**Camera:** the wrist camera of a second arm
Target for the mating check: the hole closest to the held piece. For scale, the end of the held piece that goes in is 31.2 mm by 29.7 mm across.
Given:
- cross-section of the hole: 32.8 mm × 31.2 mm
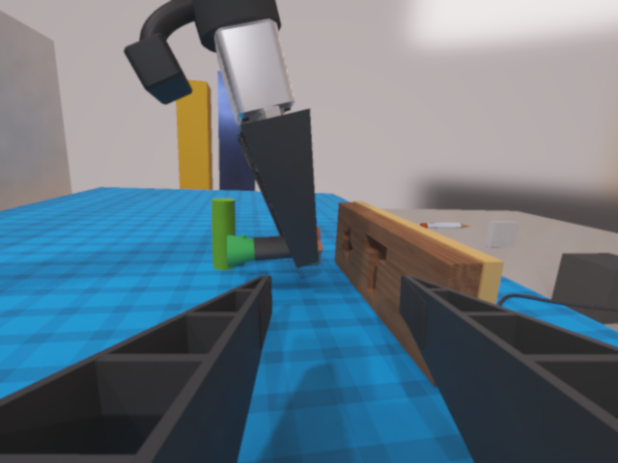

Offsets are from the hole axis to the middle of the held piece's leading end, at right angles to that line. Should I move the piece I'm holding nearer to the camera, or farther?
I should move it farther.

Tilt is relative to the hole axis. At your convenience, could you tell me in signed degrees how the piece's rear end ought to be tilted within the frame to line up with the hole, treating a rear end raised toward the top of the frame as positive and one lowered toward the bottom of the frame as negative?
+3.7°
